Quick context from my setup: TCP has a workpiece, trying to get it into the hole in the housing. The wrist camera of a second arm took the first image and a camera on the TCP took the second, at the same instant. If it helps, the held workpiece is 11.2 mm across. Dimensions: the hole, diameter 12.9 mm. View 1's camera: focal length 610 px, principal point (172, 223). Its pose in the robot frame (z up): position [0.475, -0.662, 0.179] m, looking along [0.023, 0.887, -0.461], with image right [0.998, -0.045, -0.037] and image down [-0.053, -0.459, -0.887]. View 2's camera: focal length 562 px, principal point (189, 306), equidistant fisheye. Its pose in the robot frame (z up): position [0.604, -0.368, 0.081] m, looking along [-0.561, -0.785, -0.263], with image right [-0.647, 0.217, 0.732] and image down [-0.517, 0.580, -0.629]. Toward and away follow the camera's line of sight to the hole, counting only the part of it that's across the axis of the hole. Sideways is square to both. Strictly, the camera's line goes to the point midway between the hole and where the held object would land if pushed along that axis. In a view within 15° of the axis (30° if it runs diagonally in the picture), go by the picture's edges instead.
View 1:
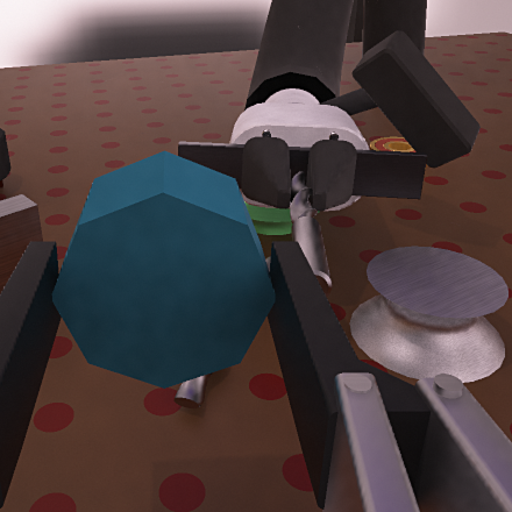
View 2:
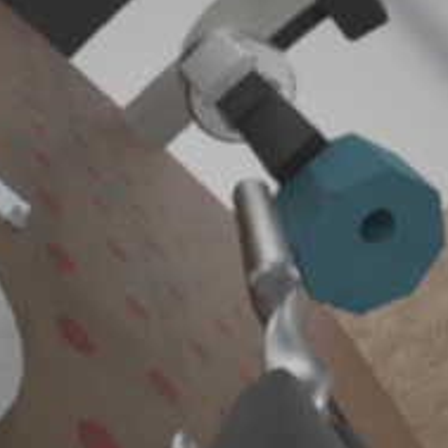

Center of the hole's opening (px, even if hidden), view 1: (186, 227)
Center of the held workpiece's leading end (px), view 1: (313, 287)
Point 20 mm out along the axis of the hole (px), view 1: (185, 201)
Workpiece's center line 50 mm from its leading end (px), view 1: (305, 229)
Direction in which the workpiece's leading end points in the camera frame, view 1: [-0.15, 0.35, -0.92]
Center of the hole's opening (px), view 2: (377, 227)
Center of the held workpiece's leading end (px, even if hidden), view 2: (251, 195)
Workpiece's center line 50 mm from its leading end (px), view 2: (274, 285)
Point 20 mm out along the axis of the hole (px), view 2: (405, 260)
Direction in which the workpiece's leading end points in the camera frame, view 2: [0.00, -0.54, 0.84]
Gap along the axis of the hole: 0.2 cm
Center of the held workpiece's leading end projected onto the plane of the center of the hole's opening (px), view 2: (249, 191)
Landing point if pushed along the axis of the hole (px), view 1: (315, 291)
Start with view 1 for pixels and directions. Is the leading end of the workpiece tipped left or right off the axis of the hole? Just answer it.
Left
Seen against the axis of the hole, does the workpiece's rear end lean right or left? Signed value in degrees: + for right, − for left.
8
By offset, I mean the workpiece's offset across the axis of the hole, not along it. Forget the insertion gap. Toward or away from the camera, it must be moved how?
Toward the camera
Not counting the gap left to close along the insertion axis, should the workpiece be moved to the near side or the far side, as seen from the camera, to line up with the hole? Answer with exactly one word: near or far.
near
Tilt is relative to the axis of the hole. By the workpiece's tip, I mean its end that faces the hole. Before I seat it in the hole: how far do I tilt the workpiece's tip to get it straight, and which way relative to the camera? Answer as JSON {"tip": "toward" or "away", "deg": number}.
{"tip": "away", "deg": 6}
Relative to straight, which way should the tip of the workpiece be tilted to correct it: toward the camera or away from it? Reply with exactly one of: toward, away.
away
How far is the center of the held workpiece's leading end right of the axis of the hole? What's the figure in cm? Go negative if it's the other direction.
3.3
